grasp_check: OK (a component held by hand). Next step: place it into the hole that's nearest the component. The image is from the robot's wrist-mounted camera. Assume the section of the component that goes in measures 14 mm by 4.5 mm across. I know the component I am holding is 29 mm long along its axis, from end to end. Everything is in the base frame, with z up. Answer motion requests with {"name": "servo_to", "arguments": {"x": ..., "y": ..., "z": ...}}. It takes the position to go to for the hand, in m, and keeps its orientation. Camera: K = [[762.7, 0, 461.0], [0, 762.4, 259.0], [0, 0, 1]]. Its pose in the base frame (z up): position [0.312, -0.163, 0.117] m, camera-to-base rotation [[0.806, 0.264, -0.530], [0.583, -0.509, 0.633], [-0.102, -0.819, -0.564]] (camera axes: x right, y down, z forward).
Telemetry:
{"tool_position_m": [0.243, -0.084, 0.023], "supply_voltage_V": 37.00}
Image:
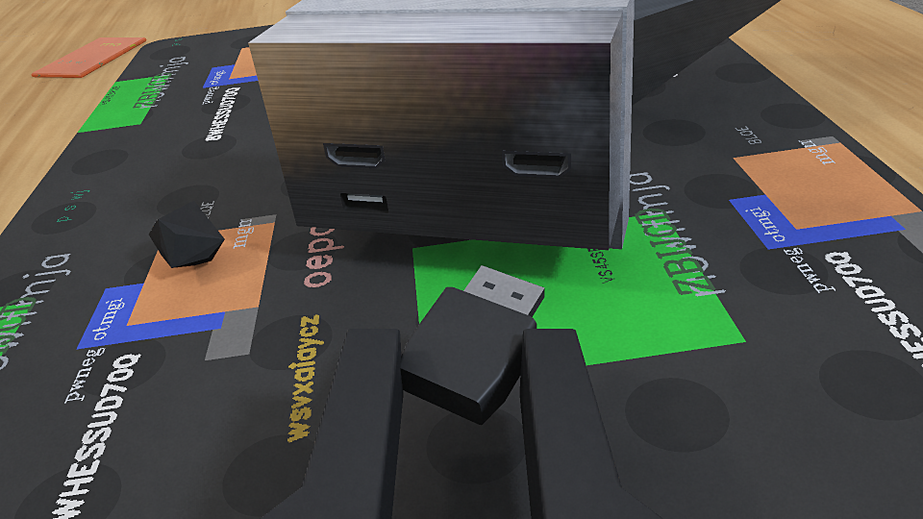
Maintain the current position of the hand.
{"name": "servo_to", "arguments": {"x": 0.243, "y": -0.084, "z": 0.023}}
